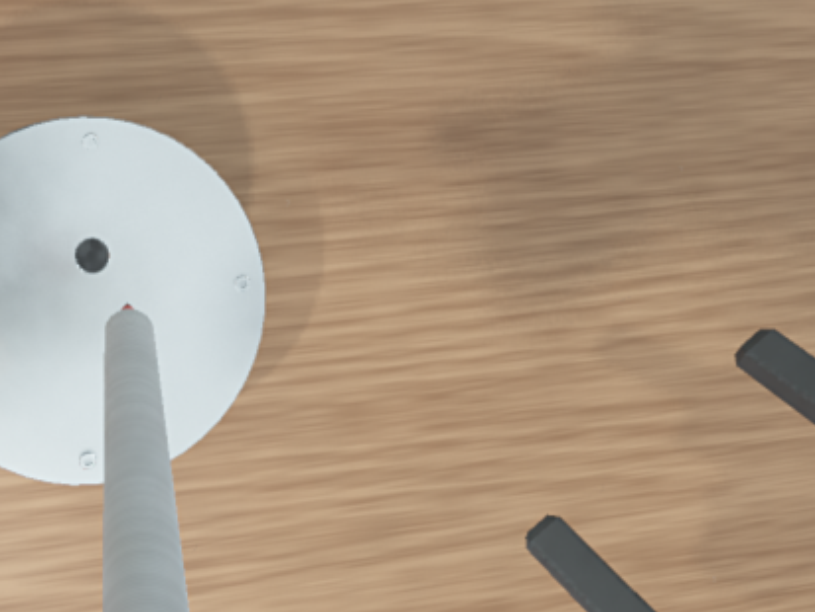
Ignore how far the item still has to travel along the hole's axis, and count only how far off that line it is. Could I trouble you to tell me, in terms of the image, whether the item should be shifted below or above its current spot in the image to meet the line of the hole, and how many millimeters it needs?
Above, 3.1 mm
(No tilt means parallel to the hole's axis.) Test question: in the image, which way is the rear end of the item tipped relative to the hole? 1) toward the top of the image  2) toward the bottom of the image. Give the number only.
2
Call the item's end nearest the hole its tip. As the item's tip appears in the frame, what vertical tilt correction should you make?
Tip tilted down
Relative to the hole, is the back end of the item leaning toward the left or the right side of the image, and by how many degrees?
Toward the left side, 8 degrees
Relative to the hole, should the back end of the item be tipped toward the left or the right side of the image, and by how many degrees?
Toward the right side, 8 degrees
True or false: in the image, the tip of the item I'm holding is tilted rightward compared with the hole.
True
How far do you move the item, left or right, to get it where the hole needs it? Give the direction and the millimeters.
2.2 mm right
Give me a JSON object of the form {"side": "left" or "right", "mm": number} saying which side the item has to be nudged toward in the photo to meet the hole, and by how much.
{"side": "right", "mm": 2.2}
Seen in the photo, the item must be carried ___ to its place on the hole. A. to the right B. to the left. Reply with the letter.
A
